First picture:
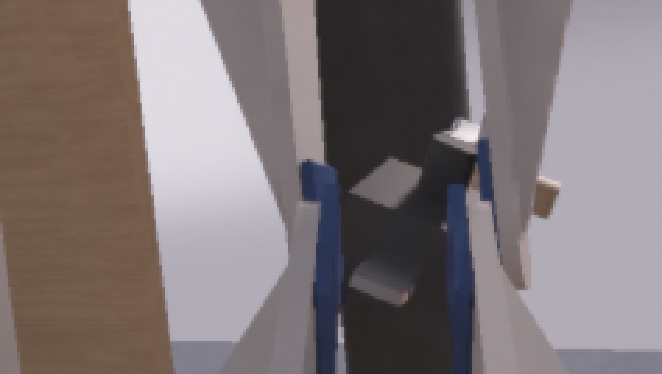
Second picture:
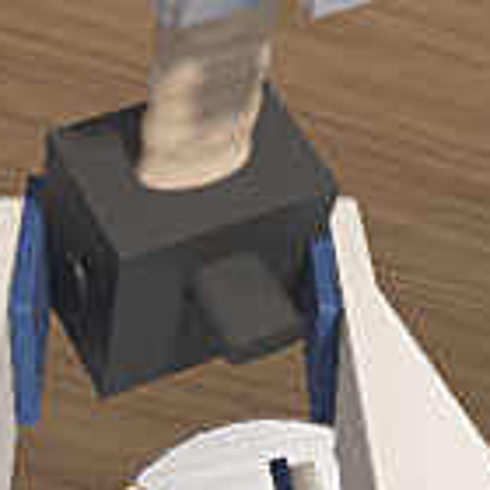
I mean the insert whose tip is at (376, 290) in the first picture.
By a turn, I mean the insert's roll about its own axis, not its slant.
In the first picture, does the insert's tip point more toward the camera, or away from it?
Toward
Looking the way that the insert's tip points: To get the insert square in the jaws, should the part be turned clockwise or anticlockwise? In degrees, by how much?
26.6° clockwise
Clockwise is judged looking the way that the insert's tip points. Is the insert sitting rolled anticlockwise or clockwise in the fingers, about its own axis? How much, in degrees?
26.6° anticlockwise
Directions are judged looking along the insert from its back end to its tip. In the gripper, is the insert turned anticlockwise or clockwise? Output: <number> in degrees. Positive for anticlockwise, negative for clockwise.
+26.6
